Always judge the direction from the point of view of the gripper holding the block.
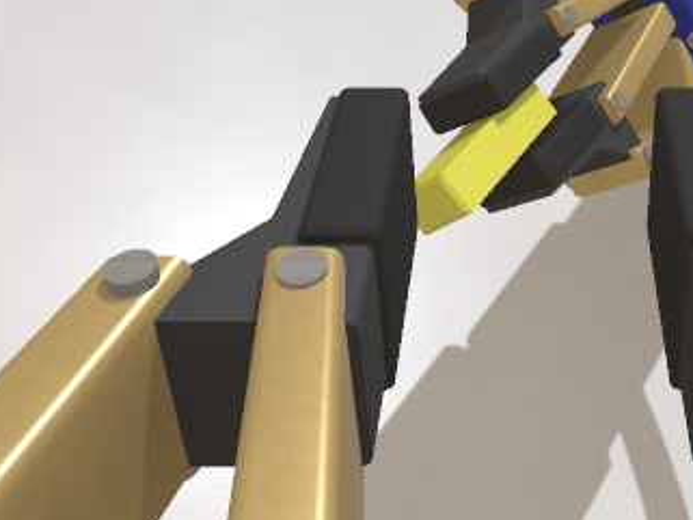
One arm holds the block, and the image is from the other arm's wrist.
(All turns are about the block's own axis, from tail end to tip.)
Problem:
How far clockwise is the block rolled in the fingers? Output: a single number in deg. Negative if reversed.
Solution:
+7
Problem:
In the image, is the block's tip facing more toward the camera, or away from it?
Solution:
Toward
